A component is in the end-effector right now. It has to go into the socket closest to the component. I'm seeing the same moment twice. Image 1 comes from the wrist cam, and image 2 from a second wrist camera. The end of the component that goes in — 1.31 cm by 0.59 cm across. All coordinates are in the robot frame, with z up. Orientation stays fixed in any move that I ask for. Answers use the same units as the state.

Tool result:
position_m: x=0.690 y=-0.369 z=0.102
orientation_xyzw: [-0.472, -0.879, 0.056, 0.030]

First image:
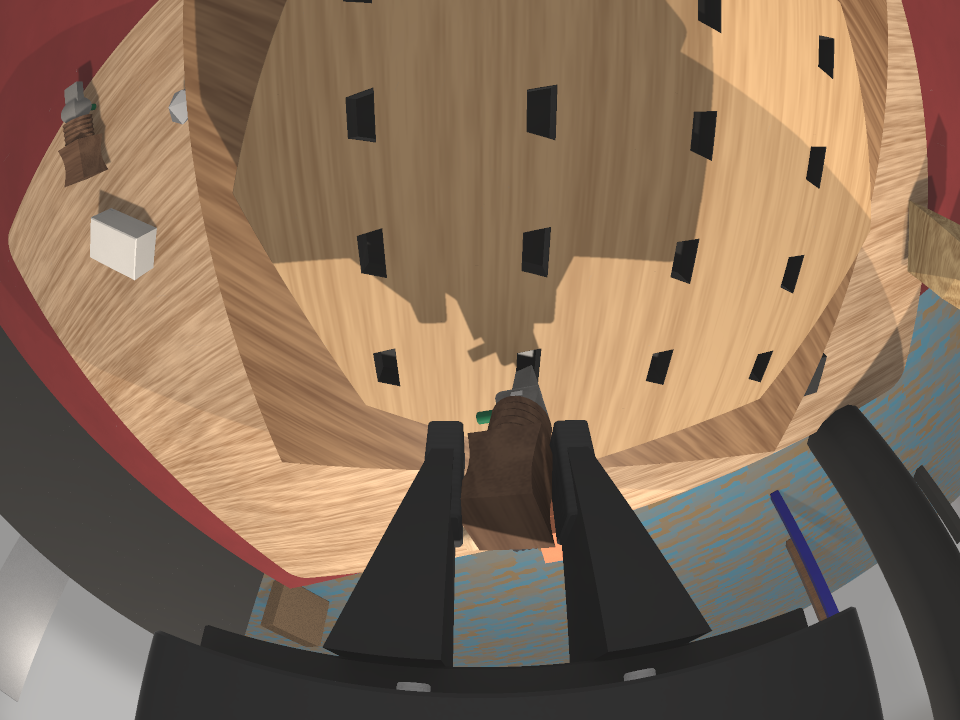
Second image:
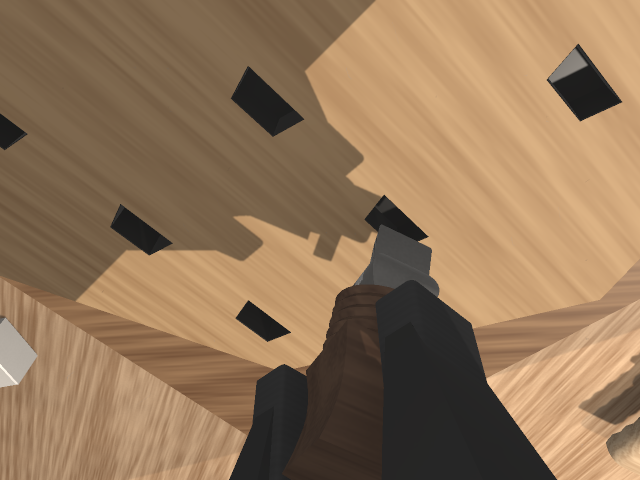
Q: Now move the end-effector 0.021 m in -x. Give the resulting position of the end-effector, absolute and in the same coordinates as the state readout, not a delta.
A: x=0.669 y=-0.369 z=0.102
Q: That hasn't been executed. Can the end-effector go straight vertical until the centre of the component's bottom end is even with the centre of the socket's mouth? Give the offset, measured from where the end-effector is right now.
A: x=0.000 y=0.000 z=-0.005
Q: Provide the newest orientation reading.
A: [-0.472, -0.879, 0.056, 0.030]
